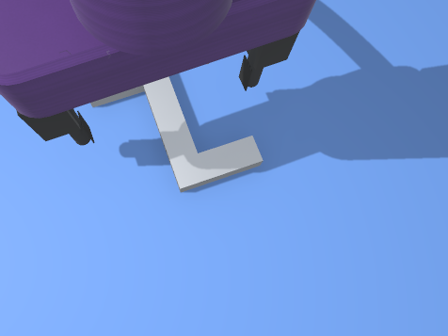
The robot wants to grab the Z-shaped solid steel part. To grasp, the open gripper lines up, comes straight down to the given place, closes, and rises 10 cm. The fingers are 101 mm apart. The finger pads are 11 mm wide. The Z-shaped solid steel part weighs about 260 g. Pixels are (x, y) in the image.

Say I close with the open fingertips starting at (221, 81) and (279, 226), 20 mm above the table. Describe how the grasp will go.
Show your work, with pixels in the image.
Way in: clear.
Between the pads: nothing. They close 10 mm short of it.
Answer: The fingers miss it, and close on air.
